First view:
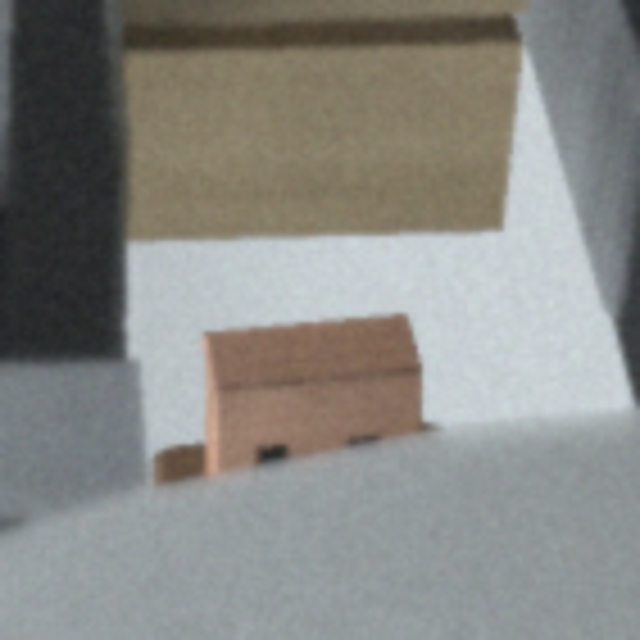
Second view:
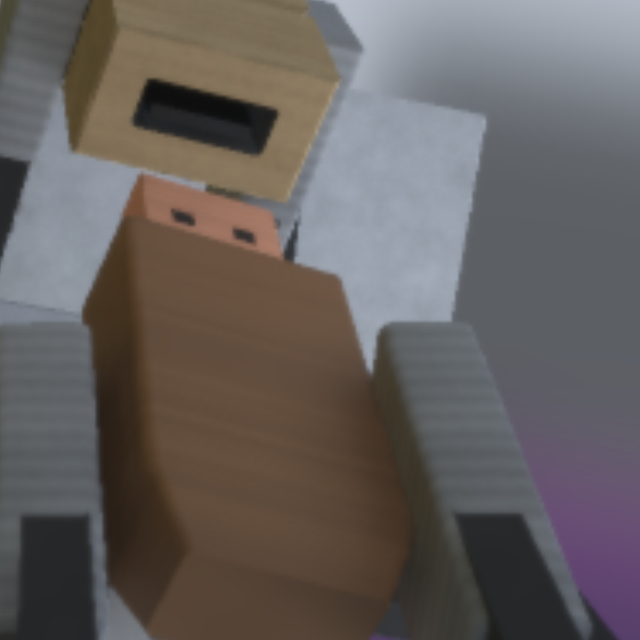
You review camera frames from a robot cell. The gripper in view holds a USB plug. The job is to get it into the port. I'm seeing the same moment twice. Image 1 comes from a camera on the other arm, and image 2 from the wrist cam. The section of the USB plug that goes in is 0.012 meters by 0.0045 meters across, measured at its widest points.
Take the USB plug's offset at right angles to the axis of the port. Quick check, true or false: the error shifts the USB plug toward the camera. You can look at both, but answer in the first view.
True
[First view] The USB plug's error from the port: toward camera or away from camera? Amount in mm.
Toward camera, 2.9 mm.
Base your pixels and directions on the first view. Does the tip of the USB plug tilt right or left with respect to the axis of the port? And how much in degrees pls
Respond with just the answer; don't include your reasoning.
2° left
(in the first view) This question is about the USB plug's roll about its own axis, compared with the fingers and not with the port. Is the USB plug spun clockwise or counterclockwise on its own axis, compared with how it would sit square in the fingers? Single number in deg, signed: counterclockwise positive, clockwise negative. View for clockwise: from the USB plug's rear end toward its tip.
-19
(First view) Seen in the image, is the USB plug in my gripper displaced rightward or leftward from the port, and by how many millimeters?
Rightward, 1.8 mm
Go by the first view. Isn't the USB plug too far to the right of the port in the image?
Yes
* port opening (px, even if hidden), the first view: (291, 155)
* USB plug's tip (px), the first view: (311, 349)
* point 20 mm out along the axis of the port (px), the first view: (277, 413)
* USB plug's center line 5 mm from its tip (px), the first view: (311, 412)
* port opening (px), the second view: (205, 117)
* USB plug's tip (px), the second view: (196, 212)
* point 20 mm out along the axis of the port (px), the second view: (239, 240)
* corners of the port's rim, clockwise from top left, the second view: (147, 76), (280, 109), (260, 157), (129, 125)
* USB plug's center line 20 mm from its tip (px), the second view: (221, 354)
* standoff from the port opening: 11.5 mm
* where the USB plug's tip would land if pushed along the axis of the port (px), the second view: (180, 144)
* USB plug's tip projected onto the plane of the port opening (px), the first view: (321, 194)
